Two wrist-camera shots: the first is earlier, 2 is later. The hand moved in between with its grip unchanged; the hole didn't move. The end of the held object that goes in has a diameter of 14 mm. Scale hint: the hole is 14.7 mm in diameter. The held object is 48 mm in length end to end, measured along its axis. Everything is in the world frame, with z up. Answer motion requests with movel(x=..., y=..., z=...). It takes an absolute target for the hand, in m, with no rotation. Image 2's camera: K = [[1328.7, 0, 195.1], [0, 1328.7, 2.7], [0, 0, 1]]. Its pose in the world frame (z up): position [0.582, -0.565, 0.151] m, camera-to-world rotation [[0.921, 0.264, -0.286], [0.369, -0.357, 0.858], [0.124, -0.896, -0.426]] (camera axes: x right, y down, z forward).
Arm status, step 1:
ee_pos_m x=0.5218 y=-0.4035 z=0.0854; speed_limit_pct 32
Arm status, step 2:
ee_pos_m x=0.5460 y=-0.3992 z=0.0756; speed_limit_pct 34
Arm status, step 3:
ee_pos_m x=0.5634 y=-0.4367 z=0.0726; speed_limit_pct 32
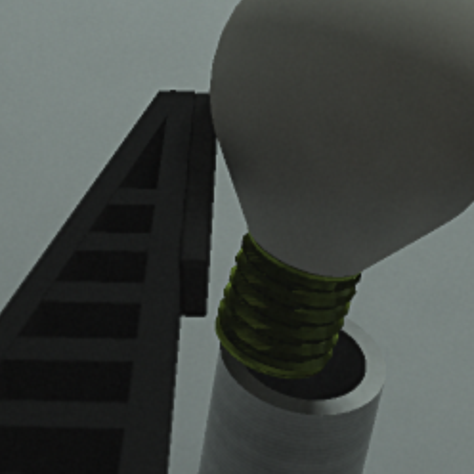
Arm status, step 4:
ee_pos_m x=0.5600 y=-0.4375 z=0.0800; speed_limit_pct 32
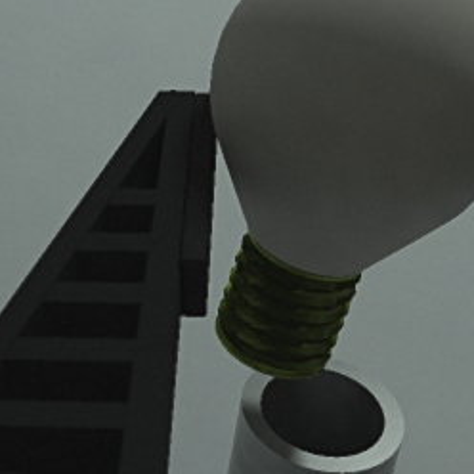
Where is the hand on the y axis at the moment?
-0.4375
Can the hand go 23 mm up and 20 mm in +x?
movel(x=0.5800, y=-0.4375, z=0.1030)
